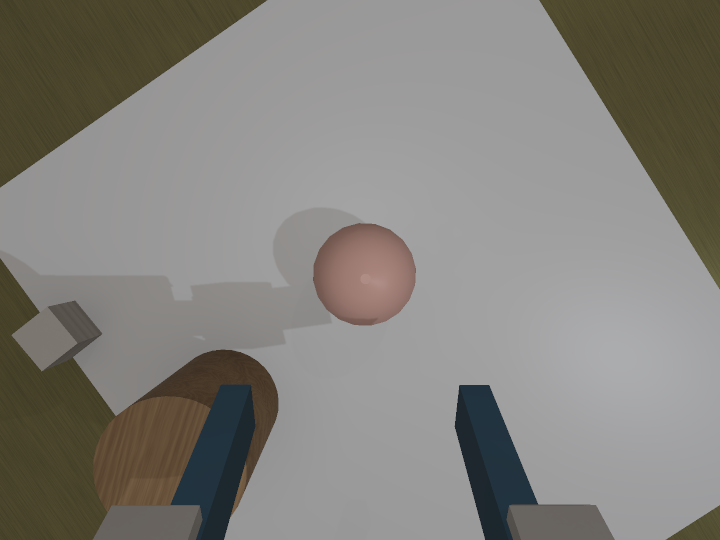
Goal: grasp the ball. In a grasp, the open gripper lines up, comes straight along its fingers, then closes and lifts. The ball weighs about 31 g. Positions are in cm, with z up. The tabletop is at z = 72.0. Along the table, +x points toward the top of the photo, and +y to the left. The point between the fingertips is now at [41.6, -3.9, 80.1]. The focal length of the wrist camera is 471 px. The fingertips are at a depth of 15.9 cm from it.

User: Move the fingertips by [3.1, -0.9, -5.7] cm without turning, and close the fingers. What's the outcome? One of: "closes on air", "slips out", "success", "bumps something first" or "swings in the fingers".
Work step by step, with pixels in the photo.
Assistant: Open fingertips: [299, 292] and [449, 293]
Their height above the table: 2.5 cm
Way in: clear.
The fingers overlap it by 1.9 cm from their tips.
Width at the pads: 4.4 cm
Once gripped, the pads press on it about 10° from head-on.
Weight: about 31 g
Center of mass: [364, 274]
The pads can hold that.
Answer: success

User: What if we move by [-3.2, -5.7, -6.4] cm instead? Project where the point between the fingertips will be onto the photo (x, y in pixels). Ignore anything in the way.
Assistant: [474, 422]
